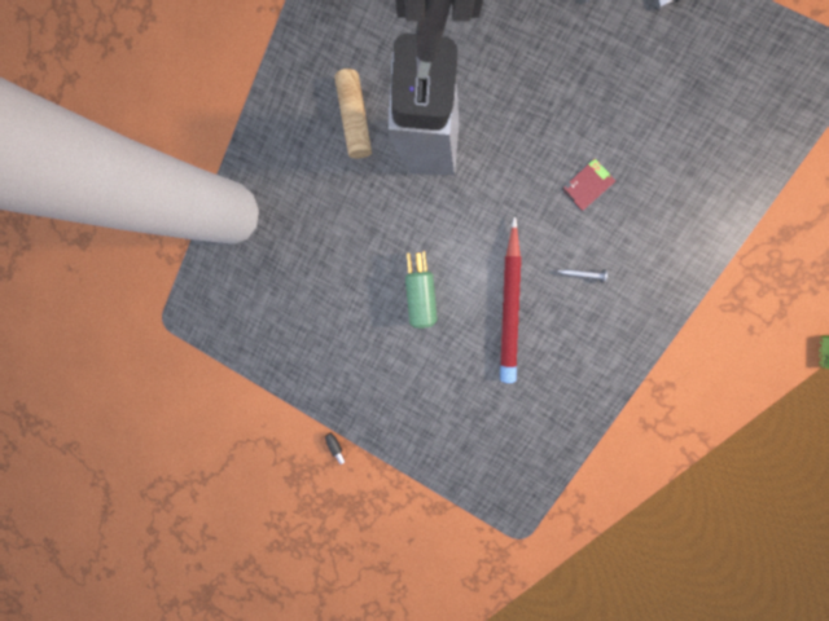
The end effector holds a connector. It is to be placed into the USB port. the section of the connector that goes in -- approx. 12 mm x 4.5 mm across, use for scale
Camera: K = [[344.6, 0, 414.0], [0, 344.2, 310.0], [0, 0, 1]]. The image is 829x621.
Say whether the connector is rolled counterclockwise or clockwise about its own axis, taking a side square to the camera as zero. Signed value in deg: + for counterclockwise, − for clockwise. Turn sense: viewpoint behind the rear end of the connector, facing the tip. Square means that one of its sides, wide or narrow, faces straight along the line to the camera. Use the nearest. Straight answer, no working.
13
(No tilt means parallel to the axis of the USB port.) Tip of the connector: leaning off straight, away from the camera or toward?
Toward
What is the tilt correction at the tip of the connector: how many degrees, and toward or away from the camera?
7° away from the camera
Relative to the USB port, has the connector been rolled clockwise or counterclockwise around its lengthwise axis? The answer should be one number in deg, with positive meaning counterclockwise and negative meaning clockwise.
4
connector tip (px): [421, 64]
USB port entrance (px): [422, 90]
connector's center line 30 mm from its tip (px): [434, 7]
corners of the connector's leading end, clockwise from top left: [416, 50], [426, 51], [426, 78], [416, 78]
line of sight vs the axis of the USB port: 25 deg
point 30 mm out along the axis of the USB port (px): [427, 55]
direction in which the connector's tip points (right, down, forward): [-0.13, -0.02, 0.99]
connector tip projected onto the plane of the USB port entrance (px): [418, 89]
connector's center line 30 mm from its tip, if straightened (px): [427, 17]
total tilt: 8 deg
